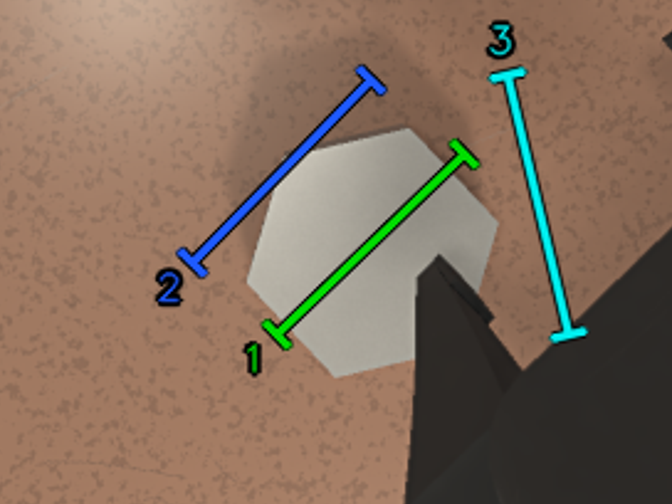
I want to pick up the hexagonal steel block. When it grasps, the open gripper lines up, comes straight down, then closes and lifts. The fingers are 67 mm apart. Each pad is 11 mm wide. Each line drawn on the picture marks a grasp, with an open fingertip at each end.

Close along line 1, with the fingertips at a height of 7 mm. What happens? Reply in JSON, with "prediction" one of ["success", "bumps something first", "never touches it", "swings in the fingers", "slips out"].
{"prediction": "success"}
